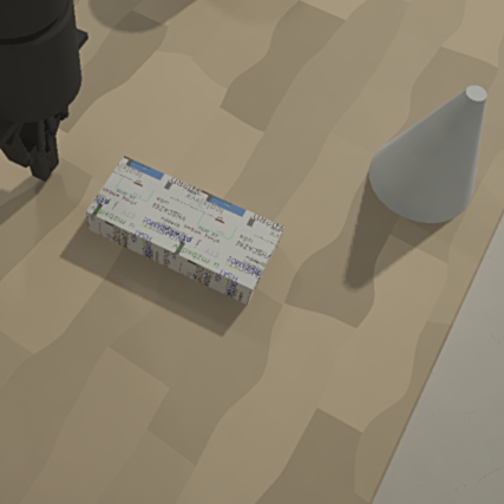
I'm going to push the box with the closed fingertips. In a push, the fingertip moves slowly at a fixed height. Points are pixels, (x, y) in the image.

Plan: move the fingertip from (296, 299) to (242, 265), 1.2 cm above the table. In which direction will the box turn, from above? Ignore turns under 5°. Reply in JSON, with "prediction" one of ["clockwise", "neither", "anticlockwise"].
{"prediction": "neither"}
